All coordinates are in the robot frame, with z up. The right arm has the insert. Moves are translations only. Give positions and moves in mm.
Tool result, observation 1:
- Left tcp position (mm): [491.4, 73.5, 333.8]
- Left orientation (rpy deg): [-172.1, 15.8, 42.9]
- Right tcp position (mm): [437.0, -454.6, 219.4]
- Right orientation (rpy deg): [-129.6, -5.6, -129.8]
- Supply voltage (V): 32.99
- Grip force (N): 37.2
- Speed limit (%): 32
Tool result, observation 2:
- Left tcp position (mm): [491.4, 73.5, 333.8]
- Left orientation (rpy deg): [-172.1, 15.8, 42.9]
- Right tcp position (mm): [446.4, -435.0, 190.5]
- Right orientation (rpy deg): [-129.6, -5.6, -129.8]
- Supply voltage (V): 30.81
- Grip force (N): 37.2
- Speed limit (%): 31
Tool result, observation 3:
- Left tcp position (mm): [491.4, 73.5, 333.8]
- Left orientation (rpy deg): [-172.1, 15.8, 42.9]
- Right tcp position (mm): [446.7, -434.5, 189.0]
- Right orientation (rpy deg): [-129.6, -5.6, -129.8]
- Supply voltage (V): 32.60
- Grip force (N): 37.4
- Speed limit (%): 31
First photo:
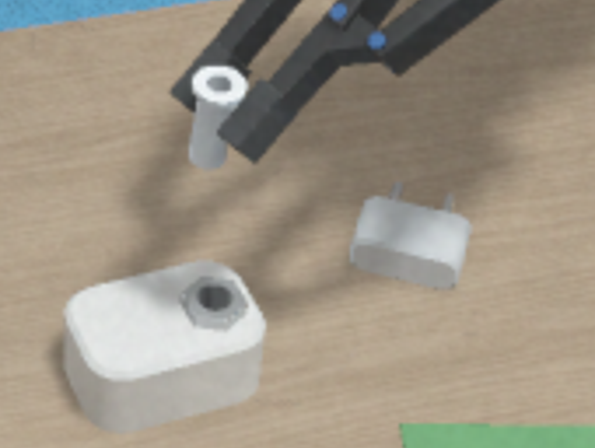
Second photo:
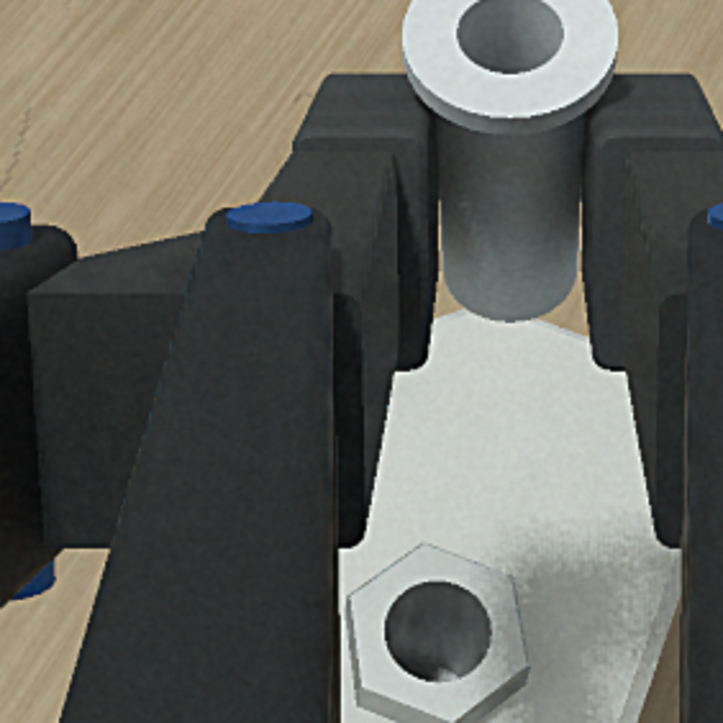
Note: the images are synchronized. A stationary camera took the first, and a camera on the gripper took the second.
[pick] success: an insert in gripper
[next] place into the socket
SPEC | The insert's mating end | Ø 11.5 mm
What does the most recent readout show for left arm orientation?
[-172.1, 15.8, 42.9]
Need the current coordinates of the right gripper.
[446.7, -434.5, 189.0]
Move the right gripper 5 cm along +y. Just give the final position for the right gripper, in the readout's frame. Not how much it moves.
[446.7, -384.5, 189.0]
